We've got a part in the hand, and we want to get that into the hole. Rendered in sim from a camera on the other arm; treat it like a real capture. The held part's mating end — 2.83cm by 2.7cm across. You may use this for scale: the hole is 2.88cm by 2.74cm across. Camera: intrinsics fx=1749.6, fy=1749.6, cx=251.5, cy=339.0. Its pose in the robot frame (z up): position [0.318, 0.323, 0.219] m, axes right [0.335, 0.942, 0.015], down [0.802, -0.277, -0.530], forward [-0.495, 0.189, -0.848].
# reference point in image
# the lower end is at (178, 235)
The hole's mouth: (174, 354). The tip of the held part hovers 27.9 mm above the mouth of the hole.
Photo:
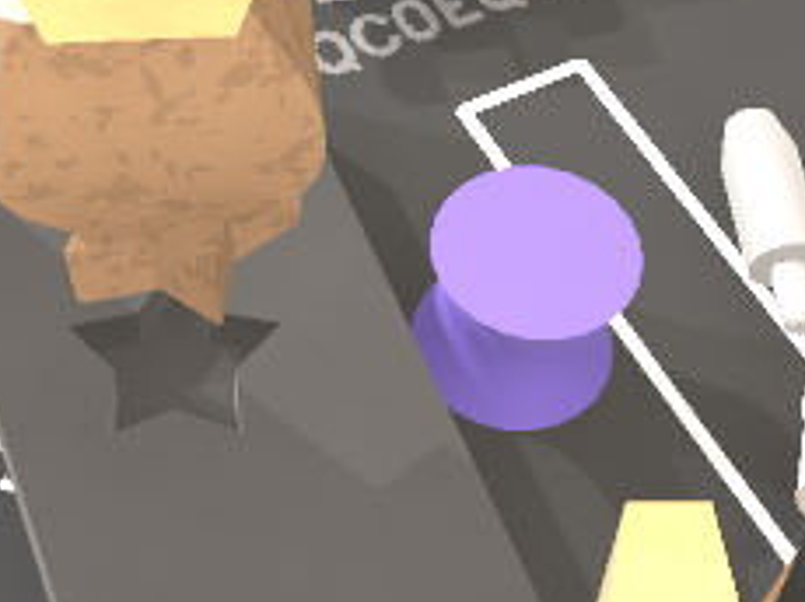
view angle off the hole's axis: 32°
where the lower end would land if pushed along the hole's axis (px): (182, 357)
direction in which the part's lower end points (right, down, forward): [0.07, 0.53, 0.84]
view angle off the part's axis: 36°
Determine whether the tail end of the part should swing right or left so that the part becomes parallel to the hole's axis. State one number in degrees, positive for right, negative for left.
5
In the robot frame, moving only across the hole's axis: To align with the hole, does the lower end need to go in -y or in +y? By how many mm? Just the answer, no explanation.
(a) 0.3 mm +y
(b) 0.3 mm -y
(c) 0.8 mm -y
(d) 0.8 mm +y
c
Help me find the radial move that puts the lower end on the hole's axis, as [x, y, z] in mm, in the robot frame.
[-0.8, -0.8, 0.0]
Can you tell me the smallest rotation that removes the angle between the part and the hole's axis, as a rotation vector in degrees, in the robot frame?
[-5, 2, 0]
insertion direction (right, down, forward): [-0.01, 0.53, 0.85]
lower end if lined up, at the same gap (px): (169, 232)
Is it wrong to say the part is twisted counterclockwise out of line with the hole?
Yes
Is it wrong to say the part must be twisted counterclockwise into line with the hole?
No
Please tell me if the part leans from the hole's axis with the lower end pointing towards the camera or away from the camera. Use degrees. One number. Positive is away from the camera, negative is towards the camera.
0
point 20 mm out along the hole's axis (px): (171, 269)
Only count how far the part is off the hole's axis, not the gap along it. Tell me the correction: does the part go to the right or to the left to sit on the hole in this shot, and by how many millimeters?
To the left, 1.0 millimeters
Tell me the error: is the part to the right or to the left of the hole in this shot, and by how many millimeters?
To the right, 1.0 millimeters
